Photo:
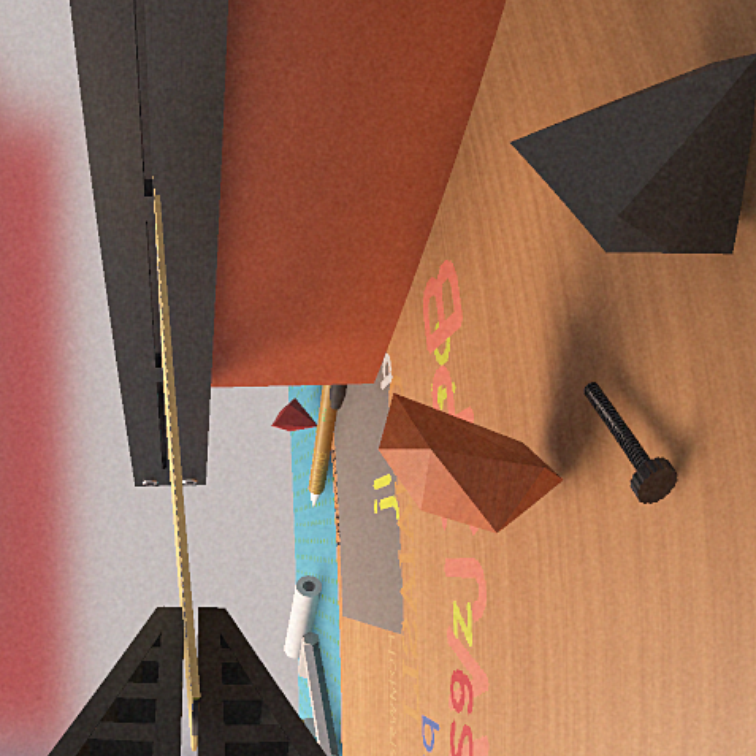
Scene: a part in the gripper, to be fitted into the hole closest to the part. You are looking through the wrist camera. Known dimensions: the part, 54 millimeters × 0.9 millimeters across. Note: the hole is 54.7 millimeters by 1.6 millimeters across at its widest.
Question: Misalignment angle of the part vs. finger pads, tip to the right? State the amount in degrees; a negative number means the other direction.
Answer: -5
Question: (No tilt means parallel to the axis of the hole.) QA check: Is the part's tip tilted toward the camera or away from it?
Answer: The tip is tilted 3° away from the camera.
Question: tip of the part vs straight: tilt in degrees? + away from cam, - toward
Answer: +3°
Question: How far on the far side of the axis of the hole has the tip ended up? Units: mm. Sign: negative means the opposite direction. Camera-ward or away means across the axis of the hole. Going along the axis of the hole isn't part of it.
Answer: -21
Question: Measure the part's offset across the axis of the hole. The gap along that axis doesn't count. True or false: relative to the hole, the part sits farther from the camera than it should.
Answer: False
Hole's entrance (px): [154, 303]
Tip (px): [160, 276]
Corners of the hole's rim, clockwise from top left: [146, 223], [154, 223], [161, 366], [155, 366]
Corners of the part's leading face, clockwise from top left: [153, 179], [158, 179], [165, 352], [161, 353]
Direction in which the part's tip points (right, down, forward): [-0.08, -0.81, 0.58]
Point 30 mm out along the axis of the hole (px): [154, 420]
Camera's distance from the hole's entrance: 17.5 cm
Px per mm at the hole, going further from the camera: 2.6
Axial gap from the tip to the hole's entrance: 9 mm
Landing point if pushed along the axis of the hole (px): [160, 242]
